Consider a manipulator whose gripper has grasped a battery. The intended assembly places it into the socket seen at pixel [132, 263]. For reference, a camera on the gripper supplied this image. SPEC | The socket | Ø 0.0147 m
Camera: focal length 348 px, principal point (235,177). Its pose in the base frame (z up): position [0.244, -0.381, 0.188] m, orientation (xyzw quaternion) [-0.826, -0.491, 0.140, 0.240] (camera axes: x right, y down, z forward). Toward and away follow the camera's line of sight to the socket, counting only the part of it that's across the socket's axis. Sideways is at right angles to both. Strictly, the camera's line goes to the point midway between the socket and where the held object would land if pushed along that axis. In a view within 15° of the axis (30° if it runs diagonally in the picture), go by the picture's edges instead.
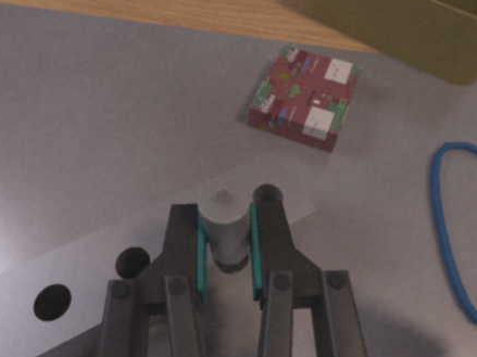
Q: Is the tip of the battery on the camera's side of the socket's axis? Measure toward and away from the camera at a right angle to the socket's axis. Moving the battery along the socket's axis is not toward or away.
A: yes
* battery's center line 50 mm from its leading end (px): (223,198)
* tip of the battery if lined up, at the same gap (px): (125,253)
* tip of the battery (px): (231,256)
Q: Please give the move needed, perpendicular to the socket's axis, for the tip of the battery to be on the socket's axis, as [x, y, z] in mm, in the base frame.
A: [-21.0, -36.1, 0.0]
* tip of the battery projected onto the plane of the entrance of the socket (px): (231,265)
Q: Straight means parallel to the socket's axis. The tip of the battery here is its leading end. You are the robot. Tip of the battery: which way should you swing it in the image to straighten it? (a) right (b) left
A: b
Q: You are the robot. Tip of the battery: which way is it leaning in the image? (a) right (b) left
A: a
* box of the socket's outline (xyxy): [115, 246, 150, 280]
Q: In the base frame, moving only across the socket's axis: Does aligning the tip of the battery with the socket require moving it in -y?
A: yes
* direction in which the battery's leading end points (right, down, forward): [0.03, 0.51, 0.86]
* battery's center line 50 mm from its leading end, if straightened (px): (230,193)
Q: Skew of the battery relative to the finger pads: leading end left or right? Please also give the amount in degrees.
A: right, 2°
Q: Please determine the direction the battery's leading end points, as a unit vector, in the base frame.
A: [-0.01, 0.05, -1.00]
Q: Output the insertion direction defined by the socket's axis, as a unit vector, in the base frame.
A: [0.00, 0.00, -1.00]
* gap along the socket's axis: 12 mm
